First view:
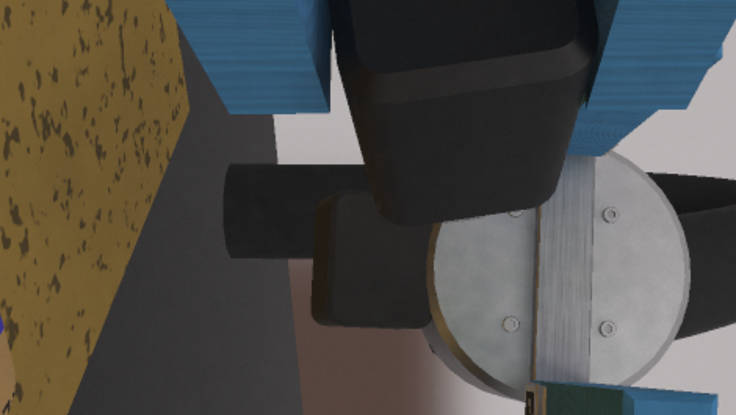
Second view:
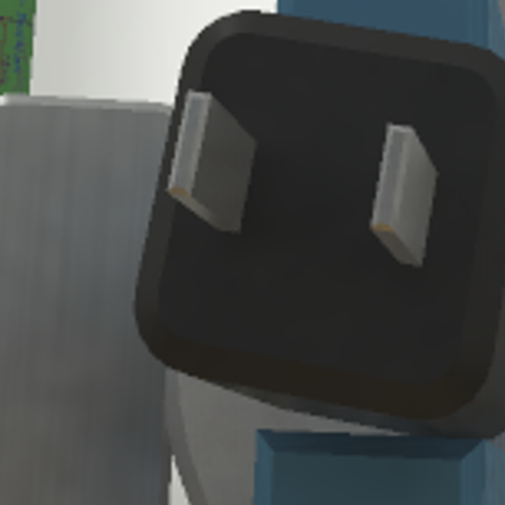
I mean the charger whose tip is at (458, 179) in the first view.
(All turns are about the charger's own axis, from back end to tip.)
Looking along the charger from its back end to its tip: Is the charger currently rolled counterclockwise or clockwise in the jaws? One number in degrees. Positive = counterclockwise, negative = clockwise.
8.3
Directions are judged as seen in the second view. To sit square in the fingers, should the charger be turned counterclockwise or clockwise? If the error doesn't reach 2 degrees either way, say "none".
counterclockwise
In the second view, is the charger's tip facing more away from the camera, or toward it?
toward
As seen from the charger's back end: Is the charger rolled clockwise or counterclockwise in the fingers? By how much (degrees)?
8.3 degrees counterclockwise
